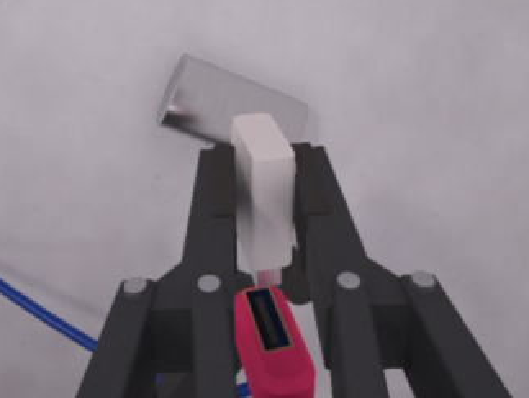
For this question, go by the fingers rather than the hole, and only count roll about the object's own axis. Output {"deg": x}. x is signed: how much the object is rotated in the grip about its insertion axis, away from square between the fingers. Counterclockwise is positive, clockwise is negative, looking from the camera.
{"deg": 13}
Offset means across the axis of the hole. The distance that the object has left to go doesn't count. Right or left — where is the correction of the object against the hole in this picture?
Right
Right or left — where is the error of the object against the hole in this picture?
Left
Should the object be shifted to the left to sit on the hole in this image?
No
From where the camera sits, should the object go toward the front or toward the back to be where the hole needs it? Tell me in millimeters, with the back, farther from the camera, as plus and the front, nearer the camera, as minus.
-11.0 mm
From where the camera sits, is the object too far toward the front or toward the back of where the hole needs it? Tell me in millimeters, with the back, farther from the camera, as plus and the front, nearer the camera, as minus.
+11.0 mm
